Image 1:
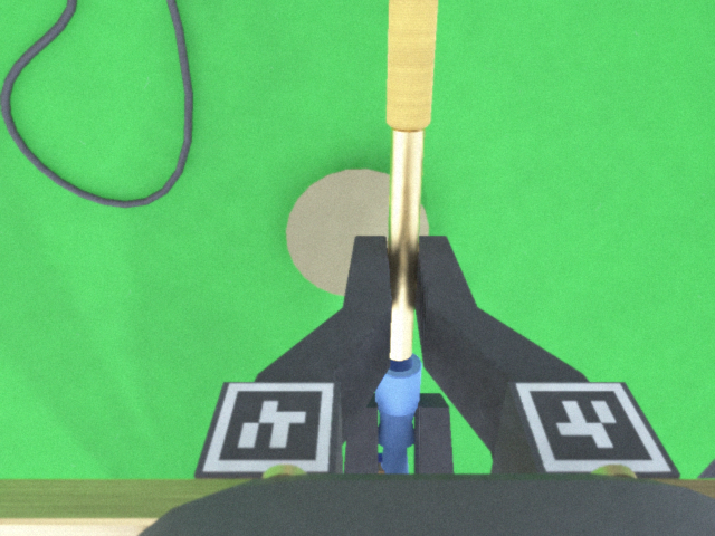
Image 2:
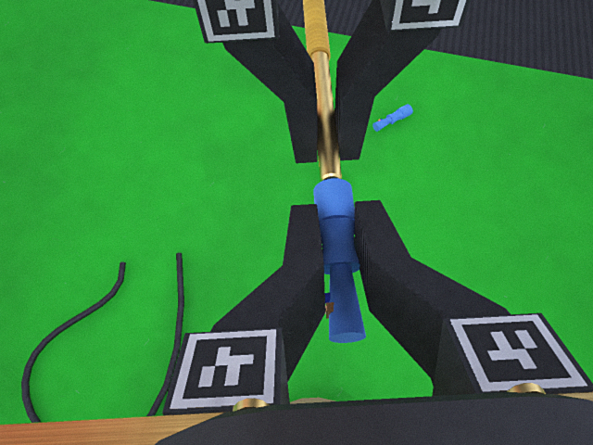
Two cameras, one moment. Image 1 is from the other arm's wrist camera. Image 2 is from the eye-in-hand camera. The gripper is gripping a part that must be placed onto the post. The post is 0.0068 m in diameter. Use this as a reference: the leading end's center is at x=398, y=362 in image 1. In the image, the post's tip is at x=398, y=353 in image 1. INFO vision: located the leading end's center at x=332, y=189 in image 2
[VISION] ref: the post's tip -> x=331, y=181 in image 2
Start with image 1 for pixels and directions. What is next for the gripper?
It's lined up and straight, so slide it straight on.
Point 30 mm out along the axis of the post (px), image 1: x=394, y=439
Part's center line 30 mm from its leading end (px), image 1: x=395, y=446
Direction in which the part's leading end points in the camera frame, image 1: [0.00, -0.86, -0.50]
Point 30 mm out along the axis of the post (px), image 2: x=340, y=270
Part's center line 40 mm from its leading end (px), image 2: x=345, y=316
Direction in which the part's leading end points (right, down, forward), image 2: [-0.05, -0.87, 0.49]
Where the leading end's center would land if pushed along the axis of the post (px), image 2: x=331, y=181
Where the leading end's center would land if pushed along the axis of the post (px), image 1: x=399, y=353
